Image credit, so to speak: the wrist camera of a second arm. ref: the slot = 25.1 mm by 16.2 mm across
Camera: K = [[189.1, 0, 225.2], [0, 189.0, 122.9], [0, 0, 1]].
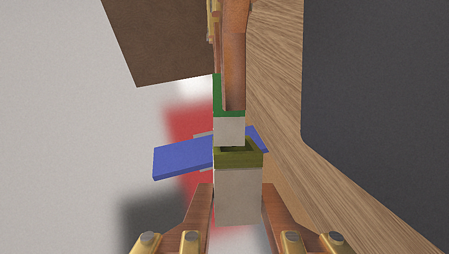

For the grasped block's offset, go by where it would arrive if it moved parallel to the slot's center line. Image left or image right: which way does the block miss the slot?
Image left

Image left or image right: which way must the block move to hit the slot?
Image right
